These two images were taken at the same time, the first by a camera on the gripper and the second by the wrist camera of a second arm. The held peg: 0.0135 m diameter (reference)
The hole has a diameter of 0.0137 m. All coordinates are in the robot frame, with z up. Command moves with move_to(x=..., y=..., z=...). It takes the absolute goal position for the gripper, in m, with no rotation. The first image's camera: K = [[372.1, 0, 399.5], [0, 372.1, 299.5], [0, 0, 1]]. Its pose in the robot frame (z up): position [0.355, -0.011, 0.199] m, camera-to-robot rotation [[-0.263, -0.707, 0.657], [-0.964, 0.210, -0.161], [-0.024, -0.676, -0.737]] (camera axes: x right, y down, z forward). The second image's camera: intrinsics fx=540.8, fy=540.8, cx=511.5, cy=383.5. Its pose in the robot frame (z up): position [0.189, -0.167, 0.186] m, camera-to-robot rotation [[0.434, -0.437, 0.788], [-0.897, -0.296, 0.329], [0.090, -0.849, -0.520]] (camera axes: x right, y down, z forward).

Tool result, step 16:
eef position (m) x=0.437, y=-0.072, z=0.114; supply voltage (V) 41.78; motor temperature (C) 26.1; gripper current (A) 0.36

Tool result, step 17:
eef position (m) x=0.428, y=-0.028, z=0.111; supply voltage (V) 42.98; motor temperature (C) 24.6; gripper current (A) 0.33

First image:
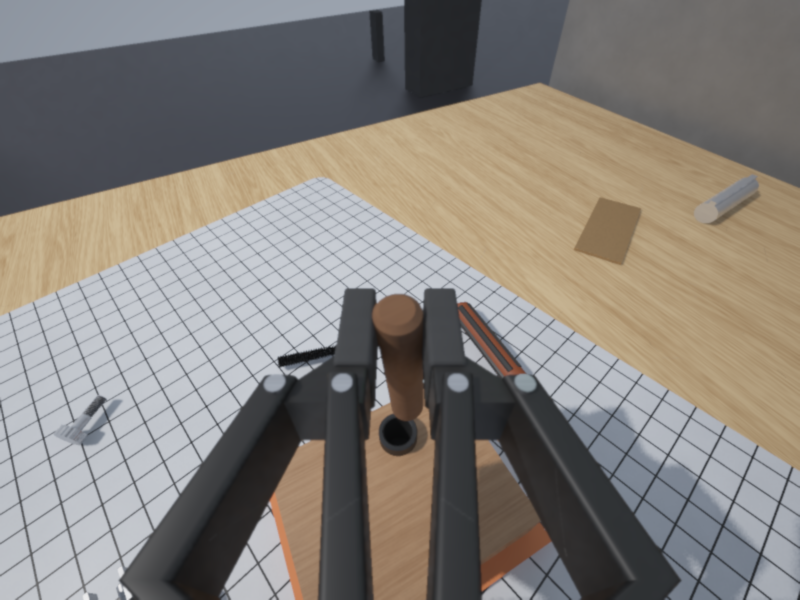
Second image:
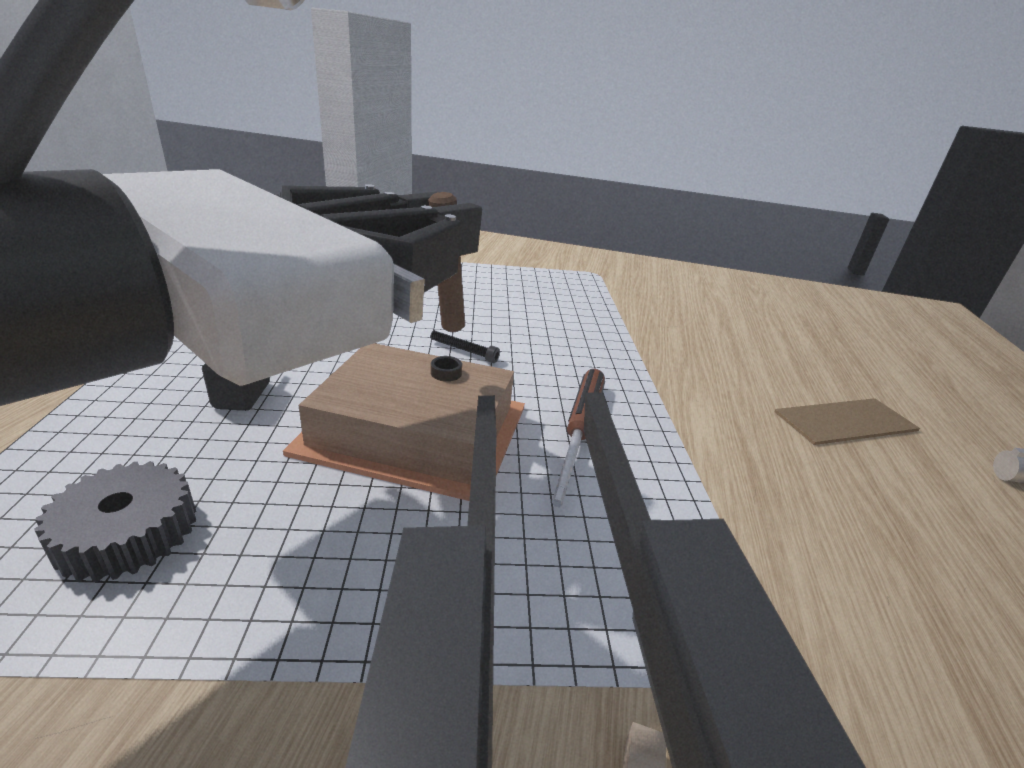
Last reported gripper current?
0.33 A

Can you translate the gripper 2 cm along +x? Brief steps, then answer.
Now at x=0.428, y=-0.028, z=0.111
Move by x=0.020, y=0.000, z=0.000
x: 0.428 + 0.020 = 0.448
y: -0.028 + 0.000 = -0.028
z: 0.111 + 0.000 = 0.111
Answer: move_to(x=0.448, y=-0.028, z=0.111)

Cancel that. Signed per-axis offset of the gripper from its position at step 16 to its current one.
x=-0.009, y=0.044, z=-0.003

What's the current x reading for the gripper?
0.428
